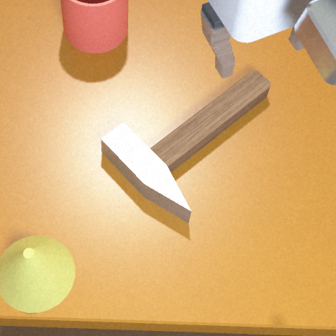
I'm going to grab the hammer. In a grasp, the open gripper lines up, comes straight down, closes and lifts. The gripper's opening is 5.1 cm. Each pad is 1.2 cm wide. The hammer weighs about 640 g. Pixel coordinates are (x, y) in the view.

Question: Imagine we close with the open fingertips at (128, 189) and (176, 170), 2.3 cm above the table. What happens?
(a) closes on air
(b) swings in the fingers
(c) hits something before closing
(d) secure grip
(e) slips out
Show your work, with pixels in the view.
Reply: Way in: clear.
The fingers overlap it by 0.6 cm from their tips.
Width at the pads: 2.9 cm
Once gripped, the pads press on it about 10° from head-on.
Weight: about 640 g
Center of mass: (148, 164), 2.1 cm horizontally from the middle of where it's gripped
The pads can hold that.
Answer: d
